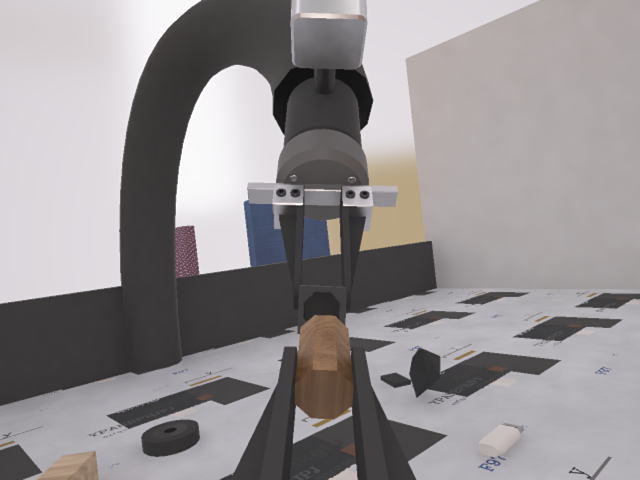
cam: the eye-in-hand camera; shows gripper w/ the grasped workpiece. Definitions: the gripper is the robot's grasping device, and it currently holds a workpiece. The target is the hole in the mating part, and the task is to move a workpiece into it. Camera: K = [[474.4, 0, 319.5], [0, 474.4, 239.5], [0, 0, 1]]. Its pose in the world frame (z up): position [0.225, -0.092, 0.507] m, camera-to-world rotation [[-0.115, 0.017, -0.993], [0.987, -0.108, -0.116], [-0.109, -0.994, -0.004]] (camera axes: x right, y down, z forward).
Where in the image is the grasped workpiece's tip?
[324, 336]
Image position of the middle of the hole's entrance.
[322, 310]
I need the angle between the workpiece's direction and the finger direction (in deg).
0°
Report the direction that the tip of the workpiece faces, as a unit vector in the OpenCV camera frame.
[0.01, -0.33, 0.95]
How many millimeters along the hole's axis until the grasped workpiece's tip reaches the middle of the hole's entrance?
Unclear when looking along the axis: roughly 46 to 68 mm. A side view would help.
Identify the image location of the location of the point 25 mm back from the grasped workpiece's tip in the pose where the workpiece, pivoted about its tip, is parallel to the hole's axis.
[325, 348]
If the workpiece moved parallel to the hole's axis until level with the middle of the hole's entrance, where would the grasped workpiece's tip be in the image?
[322, 319]
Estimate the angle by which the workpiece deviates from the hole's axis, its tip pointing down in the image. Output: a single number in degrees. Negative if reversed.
-24
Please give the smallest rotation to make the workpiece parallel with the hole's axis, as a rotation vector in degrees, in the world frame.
[3, -23, 3]
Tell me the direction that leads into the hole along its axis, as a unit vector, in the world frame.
[-0.99, -0.13, -0.08]
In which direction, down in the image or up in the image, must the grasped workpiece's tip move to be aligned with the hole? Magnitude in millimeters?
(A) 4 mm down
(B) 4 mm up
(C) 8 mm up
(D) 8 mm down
B
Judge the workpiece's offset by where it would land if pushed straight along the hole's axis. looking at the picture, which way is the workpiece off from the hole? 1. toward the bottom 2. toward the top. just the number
1
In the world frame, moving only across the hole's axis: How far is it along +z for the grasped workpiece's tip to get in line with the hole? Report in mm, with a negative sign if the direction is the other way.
4
